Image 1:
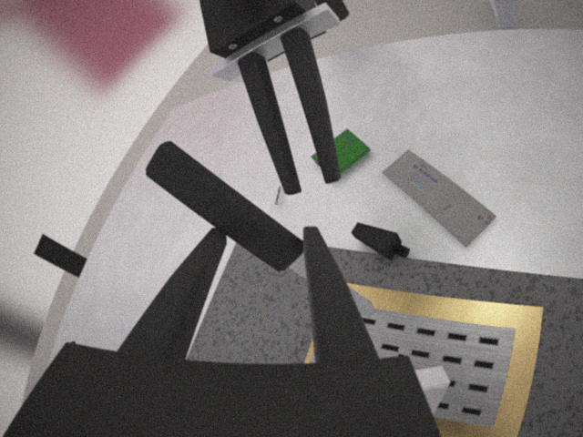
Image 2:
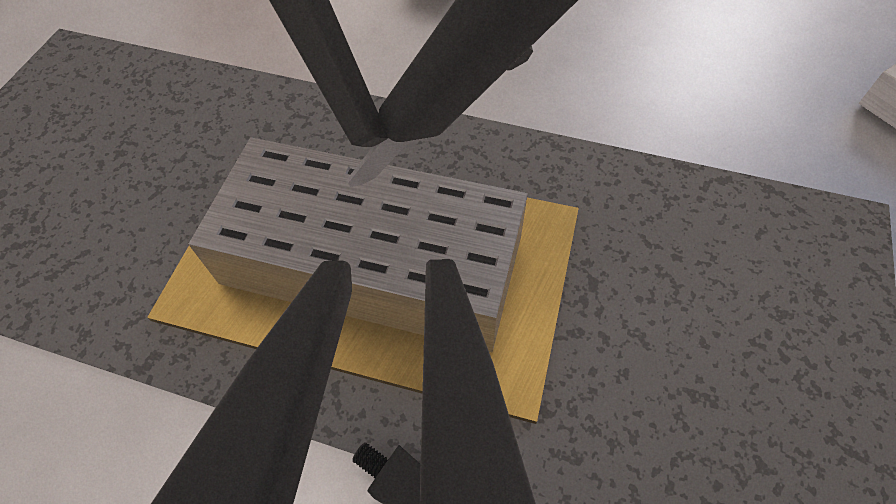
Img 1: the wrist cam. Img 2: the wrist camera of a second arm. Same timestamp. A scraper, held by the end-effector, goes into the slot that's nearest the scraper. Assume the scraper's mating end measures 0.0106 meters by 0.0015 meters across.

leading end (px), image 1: [373, 314]
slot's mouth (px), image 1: [395, 326]
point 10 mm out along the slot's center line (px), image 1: [392, 323]
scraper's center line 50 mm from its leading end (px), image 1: [307, 268]
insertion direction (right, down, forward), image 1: [0.51, 0.49, 0.71]
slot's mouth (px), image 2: [372, 265]
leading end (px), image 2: [355, 185]
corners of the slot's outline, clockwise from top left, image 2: [360, 259], [387, 265], [384, 272], [357, 266]
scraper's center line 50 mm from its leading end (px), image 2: [399, 134]
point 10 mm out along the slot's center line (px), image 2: [369, 254]
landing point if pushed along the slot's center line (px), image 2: [374, 259]
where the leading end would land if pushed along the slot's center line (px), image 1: [394, 330]

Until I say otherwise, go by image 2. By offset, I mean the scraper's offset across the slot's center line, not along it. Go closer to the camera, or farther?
Closer.

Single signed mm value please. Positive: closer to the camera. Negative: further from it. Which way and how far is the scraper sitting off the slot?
-2.9

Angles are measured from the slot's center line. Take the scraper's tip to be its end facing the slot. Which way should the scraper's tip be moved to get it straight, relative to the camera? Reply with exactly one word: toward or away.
toward

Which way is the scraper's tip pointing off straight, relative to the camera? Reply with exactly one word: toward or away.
away

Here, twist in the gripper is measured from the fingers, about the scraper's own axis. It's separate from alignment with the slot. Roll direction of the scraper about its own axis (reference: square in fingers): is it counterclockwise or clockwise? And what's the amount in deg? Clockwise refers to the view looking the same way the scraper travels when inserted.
clockwise, 6 degrees

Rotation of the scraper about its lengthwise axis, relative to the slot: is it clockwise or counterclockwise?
counterclockwise

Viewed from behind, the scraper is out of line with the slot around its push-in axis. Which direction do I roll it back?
Clockwise

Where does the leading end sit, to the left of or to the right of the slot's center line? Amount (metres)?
right, 0.0017 m

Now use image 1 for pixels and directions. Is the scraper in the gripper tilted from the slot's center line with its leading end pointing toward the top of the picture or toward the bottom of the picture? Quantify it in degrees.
down, 20 degrees

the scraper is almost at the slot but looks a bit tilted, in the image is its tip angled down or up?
its tip is angled down.
